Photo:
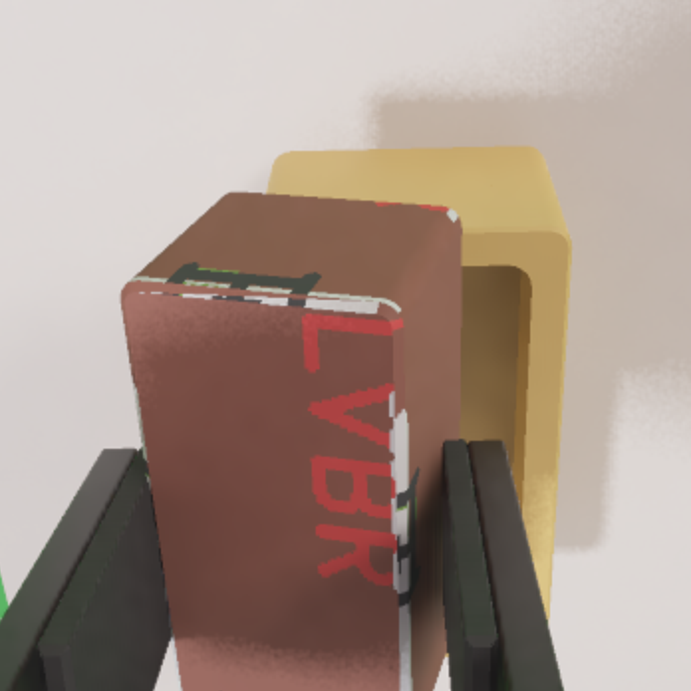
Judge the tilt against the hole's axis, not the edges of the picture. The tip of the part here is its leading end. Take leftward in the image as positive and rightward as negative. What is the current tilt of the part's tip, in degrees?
-15.0°
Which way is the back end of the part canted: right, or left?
It's canted left.
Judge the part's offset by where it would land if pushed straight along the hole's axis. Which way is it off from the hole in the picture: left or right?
Left
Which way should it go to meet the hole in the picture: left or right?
Right
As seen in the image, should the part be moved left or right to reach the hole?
Right
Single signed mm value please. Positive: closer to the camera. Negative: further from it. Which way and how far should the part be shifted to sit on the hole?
-11
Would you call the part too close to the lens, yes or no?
Yes
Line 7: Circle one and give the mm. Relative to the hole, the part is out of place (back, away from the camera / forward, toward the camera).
Forward, toward the camera, 11 mm
